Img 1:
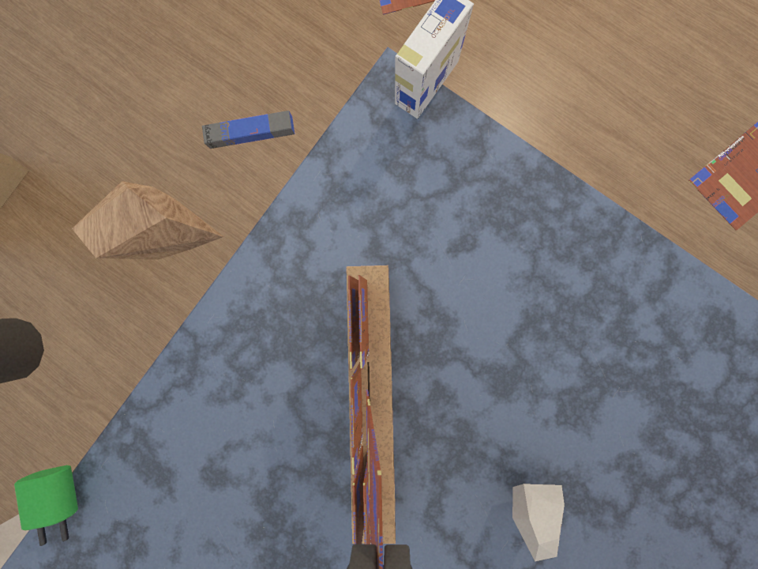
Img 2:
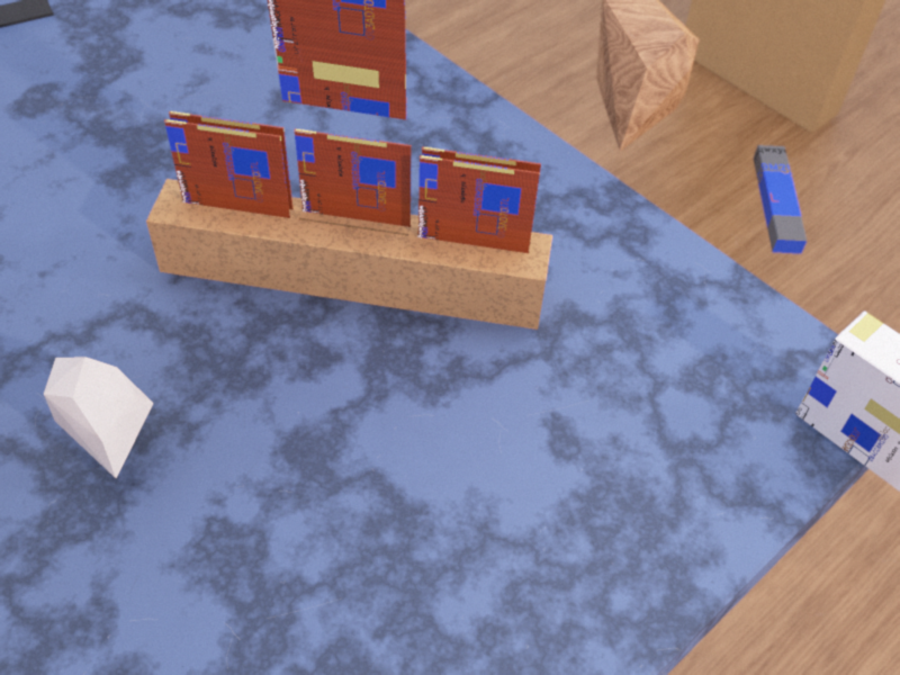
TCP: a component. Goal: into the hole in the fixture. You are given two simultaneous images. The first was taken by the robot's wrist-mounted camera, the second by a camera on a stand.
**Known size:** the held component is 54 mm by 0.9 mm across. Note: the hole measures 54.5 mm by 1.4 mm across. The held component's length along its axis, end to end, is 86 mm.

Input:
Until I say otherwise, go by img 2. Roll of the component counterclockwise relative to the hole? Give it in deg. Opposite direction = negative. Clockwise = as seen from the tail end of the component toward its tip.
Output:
0
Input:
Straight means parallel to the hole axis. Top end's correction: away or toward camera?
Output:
away
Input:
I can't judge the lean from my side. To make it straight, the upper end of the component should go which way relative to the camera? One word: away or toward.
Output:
away
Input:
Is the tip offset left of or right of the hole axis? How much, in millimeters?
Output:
left, 1 mm
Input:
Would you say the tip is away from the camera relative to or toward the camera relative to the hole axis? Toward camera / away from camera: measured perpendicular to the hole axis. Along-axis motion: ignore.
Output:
toward
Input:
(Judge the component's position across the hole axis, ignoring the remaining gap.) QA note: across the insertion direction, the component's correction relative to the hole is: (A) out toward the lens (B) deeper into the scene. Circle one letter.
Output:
B
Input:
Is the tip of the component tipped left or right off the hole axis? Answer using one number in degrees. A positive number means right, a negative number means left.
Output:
1
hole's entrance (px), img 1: [369, 400]
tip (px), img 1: [367, 445]
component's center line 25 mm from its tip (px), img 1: [370, 469]
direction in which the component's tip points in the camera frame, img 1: [-0.07, 0.05, 1.00]
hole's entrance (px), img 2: [353, 226]
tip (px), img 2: [344, 110]
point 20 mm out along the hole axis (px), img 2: [352, 197]
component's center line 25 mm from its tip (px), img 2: [340, 66]
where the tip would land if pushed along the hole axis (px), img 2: [351, 233]
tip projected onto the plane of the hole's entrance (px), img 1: [376, 400]
